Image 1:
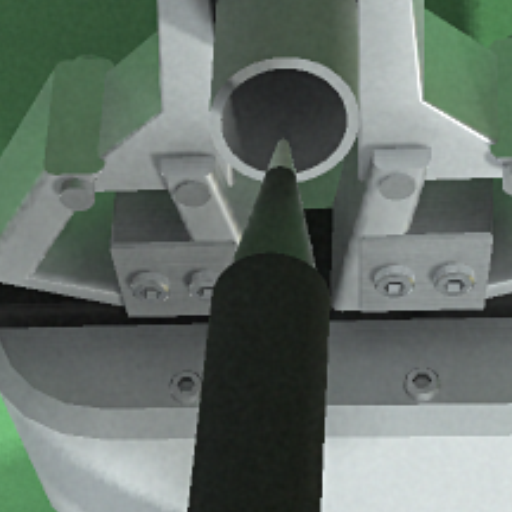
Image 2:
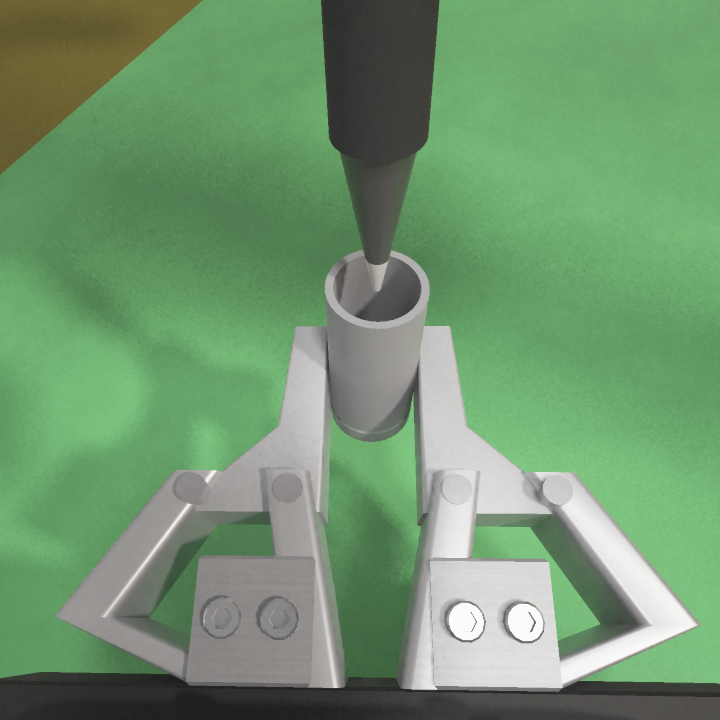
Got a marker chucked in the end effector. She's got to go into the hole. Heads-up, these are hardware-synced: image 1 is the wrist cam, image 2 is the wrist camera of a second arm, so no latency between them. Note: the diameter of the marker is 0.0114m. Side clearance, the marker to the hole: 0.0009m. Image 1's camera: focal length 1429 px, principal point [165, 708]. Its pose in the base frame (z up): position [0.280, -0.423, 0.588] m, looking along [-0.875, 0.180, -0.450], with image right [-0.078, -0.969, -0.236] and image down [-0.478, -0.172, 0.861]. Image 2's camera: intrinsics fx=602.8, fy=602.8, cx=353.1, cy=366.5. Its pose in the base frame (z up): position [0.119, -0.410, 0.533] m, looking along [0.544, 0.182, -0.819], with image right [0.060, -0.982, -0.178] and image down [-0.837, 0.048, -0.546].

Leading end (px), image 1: [283, 143]
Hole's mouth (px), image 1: [283, 123]
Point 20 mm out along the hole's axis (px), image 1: [280, 262]
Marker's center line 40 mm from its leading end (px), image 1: [261, 417]
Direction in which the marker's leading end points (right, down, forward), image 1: [0.09, -0.83, 0.55]
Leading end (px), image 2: [376, 288]
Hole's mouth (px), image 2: [377, 286]
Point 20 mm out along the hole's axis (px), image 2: [383, 178]
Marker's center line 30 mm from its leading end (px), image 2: [379, 86]
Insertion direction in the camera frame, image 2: [0.00, 0.55, 0.84]
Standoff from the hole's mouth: 0.13 cm
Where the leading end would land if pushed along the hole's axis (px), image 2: [376, 294]
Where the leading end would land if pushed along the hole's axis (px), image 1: [283, 135]
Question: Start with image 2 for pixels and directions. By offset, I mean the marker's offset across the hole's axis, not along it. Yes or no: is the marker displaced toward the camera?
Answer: Yes
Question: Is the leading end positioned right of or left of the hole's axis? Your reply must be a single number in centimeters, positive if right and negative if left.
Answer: -0.01
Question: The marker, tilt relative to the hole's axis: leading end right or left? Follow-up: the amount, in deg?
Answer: Right, 2°
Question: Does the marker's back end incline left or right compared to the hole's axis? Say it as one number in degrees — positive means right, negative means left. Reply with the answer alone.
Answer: -2
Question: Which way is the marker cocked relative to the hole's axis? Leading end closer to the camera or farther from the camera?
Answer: Closer
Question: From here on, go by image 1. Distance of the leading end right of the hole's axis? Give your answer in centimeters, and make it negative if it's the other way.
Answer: 0.00
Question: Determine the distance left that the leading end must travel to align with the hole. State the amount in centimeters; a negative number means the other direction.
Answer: 0.00
